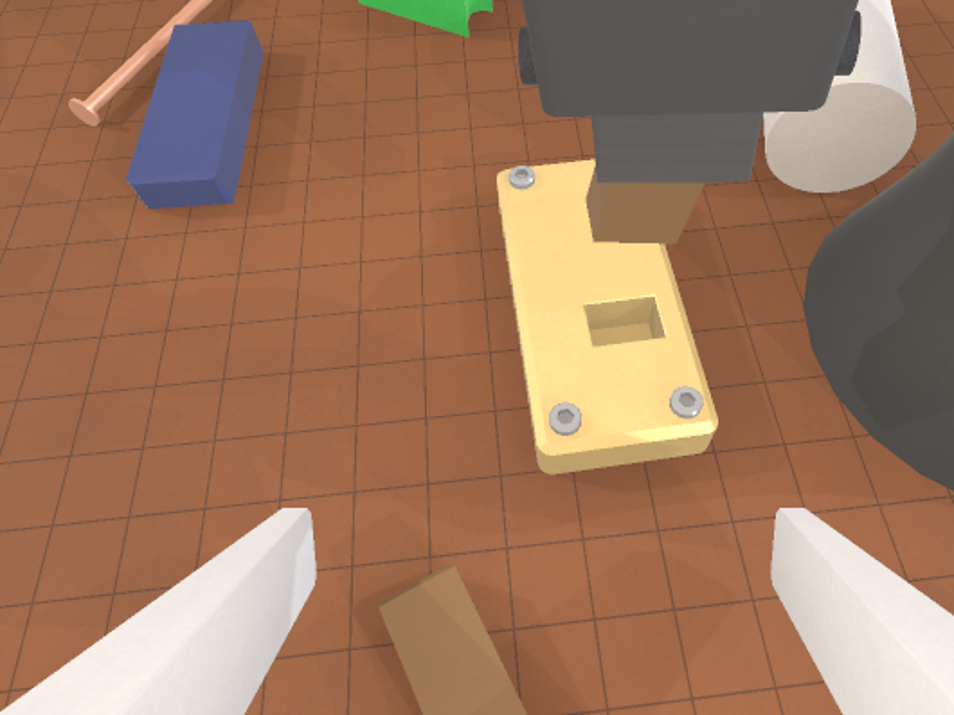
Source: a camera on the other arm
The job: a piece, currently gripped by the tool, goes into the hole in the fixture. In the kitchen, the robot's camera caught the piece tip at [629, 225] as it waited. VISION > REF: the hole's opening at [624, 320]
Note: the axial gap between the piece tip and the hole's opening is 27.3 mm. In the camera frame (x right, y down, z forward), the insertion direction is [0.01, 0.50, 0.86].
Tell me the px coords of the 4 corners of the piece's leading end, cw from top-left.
[590, 207], [659, 209], [668, 243], [596, 241]
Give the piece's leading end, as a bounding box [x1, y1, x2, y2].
[590, 207, 668, 243]
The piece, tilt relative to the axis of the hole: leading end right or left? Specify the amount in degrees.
Left, 9 degrees
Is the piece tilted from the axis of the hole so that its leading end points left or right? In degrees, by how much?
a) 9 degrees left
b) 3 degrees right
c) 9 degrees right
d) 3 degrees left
a
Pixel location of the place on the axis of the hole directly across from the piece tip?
[640, 223]
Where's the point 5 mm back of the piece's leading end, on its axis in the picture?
[637, 202]
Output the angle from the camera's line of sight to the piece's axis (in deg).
46 degrees
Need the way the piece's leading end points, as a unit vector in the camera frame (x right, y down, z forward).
[-0.15, 0.52, 0.84]
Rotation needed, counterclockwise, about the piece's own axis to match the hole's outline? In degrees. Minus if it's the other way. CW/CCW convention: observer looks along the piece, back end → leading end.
2
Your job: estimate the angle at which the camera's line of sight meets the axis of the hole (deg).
34 degrees
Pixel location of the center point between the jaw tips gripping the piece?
[673, 125]
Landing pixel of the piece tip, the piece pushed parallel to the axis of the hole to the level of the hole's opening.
[614, 321]
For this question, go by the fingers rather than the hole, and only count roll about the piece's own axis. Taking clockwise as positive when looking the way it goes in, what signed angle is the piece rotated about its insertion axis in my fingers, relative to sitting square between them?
-13°
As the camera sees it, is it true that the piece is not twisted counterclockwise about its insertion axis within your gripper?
No
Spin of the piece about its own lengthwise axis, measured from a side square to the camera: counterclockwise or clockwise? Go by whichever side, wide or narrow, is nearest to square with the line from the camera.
Counterclockwise
